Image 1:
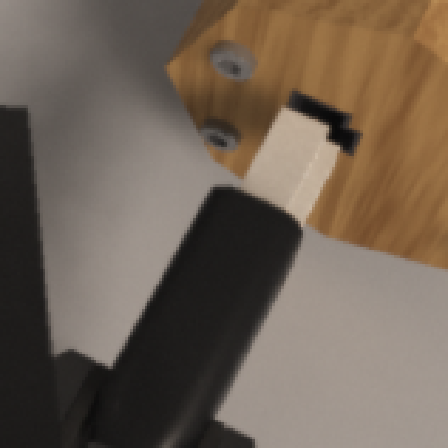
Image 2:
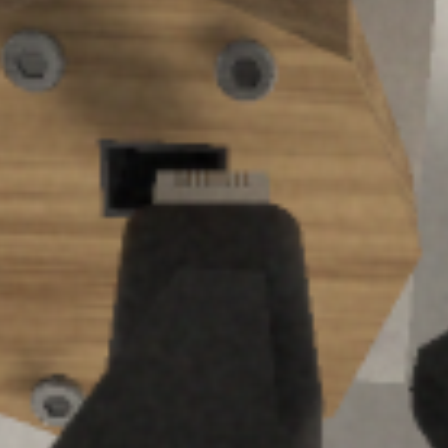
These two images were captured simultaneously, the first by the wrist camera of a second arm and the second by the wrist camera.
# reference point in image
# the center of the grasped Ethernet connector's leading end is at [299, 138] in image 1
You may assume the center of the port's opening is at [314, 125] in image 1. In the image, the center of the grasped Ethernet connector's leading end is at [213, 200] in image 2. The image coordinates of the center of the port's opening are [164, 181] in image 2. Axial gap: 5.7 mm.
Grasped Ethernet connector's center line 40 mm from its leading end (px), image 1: [167, 389]
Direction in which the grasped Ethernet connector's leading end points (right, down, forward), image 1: [0.46, -0.82, 0.34]
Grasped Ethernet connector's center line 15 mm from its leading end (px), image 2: [213, 262]
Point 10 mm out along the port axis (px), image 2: [154, 219]
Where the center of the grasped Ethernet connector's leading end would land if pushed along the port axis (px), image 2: [217, 179]
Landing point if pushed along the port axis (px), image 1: [317, 104]
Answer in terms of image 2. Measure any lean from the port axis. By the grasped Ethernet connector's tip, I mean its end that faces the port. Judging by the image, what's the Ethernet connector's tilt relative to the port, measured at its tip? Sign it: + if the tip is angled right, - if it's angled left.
-4°
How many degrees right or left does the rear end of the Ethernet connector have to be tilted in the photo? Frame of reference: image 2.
4° left.
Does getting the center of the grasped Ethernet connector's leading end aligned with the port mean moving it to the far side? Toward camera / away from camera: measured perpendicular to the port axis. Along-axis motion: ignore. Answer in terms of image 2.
Yes
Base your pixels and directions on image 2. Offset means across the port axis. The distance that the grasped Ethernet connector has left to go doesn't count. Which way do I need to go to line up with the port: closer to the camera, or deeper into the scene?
Deeper into the scene.
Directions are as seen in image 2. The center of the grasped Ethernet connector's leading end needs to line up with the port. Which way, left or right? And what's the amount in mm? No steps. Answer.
Left, 5.5 mm
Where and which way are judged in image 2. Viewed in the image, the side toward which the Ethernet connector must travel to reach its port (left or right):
Left
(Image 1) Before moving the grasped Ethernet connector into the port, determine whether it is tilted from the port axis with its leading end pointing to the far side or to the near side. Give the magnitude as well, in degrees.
Far side, 4°
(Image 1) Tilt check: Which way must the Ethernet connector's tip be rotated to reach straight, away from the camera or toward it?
The tip must be rotated 4° toward the camera.
